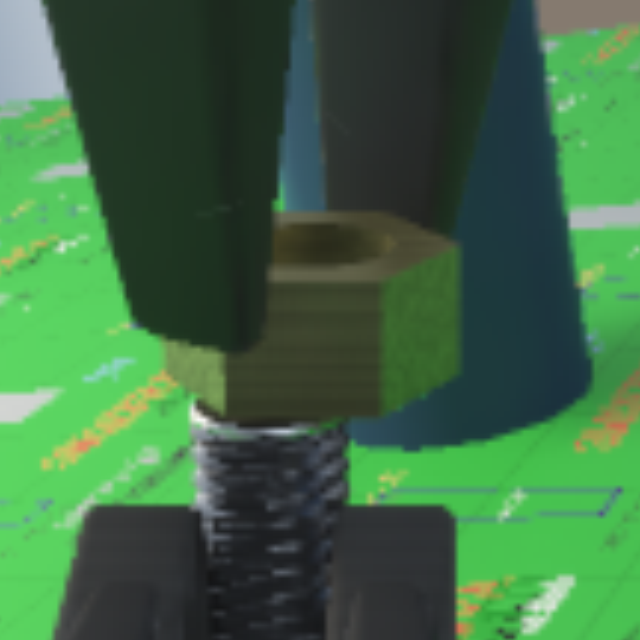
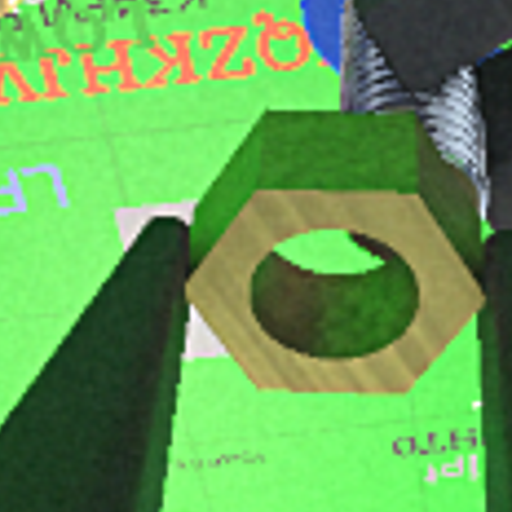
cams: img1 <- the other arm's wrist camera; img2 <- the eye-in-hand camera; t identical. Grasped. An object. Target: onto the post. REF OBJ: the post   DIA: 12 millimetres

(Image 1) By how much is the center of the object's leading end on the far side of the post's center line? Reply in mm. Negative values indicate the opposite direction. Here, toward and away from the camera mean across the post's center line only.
4.7

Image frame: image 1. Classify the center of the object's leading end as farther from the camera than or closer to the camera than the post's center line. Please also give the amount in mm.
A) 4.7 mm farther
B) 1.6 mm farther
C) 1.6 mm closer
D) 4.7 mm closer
A

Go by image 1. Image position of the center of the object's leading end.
(311, 376)

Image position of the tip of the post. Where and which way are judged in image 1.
(269, 403)

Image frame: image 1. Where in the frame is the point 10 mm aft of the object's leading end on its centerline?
(308, 247)

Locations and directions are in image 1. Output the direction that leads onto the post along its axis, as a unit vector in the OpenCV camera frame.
[0.00, 0.92, 0.40]

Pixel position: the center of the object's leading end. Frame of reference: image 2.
(337, 211)

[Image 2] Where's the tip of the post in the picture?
(411, 210)

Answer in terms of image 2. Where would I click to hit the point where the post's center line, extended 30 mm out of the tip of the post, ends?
(414, 490)

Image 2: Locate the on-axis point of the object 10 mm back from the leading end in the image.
(334, 295)

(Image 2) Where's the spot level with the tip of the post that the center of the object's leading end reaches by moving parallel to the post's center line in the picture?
(337, 208)

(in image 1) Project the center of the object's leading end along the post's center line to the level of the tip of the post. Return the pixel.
(311, 381)
